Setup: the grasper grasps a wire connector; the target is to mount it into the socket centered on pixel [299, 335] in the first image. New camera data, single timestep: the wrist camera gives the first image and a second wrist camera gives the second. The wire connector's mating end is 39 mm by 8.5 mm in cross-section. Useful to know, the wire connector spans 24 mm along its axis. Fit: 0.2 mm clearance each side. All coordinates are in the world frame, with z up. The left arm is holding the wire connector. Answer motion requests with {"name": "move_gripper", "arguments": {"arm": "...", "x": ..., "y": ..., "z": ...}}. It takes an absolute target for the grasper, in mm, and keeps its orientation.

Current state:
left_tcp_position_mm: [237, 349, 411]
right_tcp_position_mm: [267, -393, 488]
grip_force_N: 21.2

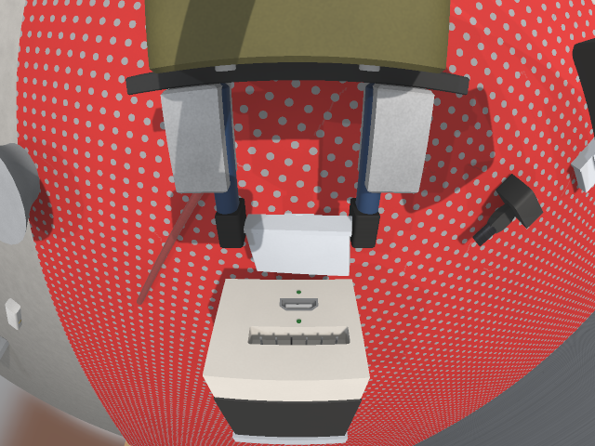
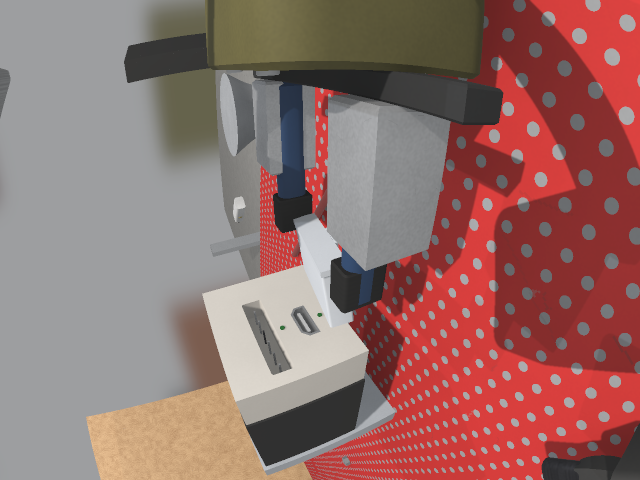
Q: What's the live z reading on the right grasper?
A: 488 mm

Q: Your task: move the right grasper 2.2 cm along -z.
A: {"name": "move_gripper", "arguments": {"arm": "right", "x": 267, "y": -393, "z": 466}}
